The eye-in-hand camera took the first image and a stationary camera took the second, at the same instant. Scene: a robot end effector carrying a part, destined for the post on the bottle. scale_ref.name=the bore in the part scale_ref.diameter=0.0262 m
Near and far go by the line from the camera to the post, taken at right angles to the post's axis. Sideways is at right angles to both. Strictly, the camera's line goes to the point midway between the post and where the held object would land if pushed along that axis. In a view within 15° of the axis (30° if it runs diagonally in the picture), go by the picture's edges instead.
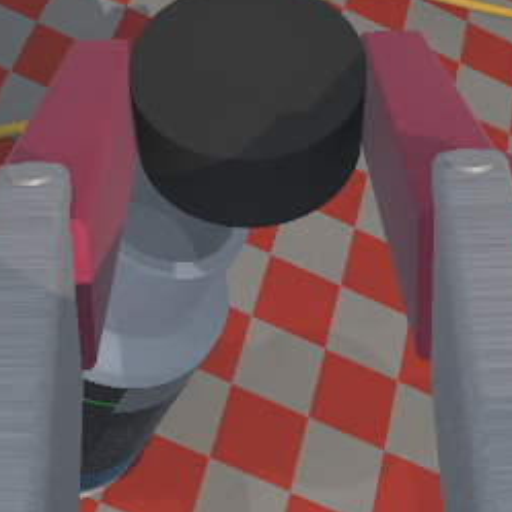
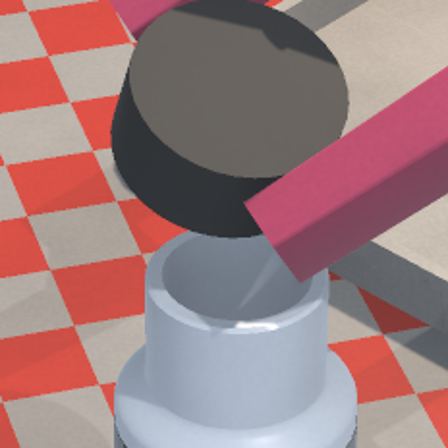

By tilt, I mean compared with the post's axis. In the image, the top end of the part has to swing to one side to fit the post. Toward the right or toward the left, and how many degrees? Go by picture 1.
Toward the right, 20°

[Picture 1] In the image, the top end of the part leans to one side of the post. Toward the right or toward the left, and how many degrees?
Toward the left, 20°

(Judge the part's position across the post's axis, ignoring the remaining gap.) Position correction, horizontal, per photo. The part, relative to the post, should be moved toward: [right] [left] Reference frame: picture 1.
Left

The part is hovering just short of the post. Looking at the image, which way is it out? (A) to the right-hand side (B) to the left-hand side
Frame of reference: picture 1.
A

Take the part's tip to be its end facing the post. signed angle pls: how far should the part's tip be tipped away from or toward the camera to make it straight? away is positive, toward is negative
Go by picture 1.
-9°

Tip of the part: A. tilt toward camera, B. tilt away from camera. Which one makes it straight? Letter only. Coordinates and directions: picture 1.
A
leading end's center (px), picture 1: (249,137)
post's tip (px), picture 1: (167,199)
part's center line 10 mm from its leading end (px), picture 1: (248,87)
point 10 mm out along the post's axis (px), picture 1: (190,157)
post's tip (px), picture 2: (237,274)
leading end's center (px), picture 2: (217,148)
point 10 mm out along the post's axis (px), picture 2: (237,215)
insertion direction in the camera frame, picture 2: [0.03, 0.82, 0.57]
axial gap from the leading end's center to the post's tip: 17.3 mm
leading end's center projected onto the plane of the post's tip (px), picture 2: (216,252)
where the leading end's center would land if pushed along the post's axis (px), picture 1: (206,209)
